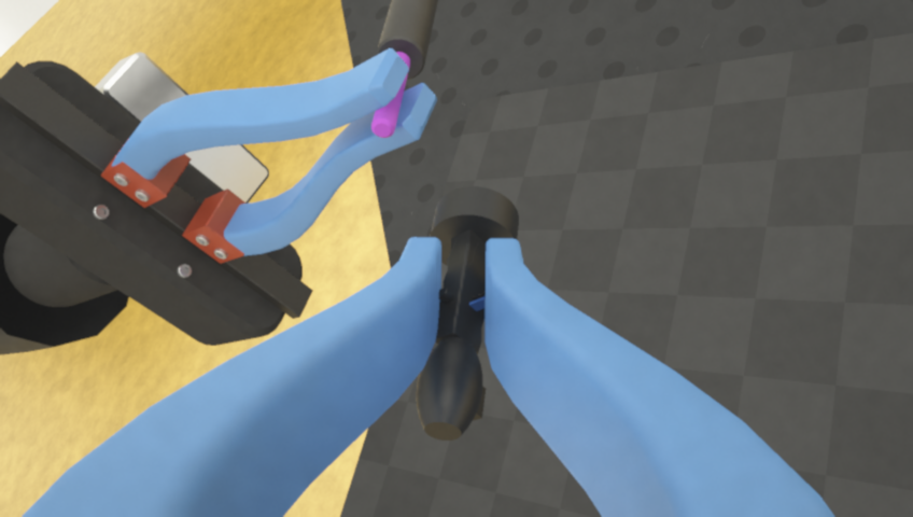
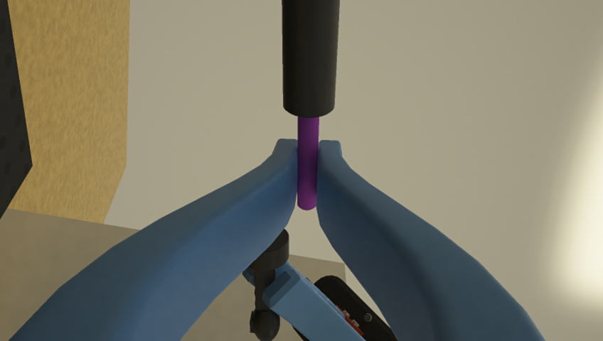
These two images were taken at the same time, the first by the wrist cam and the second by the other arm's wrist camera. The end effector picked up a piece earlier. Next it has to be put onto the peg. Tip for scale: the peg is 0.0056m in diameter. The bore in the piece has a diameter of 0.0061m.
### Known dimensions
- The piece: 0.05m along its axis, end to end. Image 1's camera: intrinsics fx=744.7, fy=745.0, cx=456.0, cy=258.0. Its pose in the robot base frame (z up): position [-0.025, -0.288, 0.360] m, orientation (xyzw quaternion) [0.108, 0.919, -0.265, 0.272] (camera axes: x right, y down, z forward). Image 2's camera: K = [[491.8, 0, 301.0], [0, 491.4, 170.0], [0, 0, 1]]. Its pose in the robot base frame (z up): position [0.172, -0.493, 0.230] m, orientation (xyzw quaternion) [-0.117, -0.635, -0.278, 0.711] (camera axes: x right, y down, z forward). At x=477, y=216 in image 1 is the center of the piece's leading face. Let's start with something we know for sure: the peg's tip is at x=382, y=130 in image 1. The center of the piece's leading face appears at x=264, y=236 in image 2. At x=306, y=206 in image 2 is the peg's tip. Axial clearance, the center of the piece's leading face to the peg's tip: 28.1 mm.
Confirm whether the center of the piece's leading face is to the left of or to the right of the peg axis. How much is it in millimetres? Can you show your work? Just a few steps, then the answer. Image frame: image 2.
Leading end at x=264, y=236, peg at x=306, y=206
Gap along the axis ≈ 28.1 mm
Pushed straight on, it lands at x=261, y=170
Its miss has a component of 44.4 px to the left
Scale that way ≈ 3.24 px/mm
Offset = 44.4 / 3.24 = 13.7 mm
Final answer: left, 13.7 mm
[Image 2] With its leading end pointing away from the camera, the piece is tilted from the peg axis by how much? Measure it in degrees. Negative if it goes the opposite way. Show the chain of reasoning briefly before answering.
Leading end at x=264, y=236
50 mm back along its center line: x=266, y=336
If it were straight, that would be at x=268, y=329
The difference has a component of 7.2 px nearer to the camera
At about 2.01 px/mm, that's 7.2 / 2.01 = 3.6 mm
Its back end leans asin(3.6 / 50) = 4° that way, so its leading end points further from the camera
Final answer: +4
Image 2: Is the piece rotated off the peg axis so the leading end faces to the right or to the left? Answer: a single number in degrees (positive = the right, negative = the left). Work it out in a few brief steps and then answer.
Leading end at x=264, y=236
50 mm back along its center line: x=266, y=336
If it were straight, that would be at x=268, y=329
The difference has a component of 1.8 px to the left
At about 2.46 px/mm, that's 1.8 / 2.46 = 0.7 mm
Its back end leans asin(0.7 / 50) = 1° that way, so its leading end points to the right
Final answer: +1
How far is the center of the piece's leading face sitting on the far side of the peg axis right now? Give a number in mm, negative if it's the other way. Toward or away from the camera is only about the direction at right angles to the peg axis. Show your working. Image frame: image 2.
Image 2: leading end at x=264, y=236, peg at x=306, y=206
Image 1: leading end at x=477, y=216, peg at x=382, y=130
Let g be the gap along the axis, d the offset away from image 2's camera, and s the offset to the right in image 2
s ≈ -13.7 mm
In image 2 it looks 10.9 mm out along the axis: 0.8 g - 0.6 d - 0.04 s = 10.9
In image 1 it looks 23.4 mm across the axis (right is positive): 0.65 d - 0.76 s = 23.4
Solving: g = 27.9 mm, d = 20.0 mm
Final answer: +20.0
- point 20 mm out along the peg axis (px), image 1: x=368, y=184
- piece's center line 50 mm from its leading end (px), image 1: x=442, y=430
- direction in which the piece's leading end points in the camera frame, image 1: [0.13, -0.74, 0.66]
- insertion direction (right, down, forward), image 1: [0.08, -0.71, 0.70]
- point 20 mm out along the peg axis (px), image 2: x=305, y=257
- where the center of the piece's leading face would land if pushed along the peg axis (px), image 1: x=484, y=136
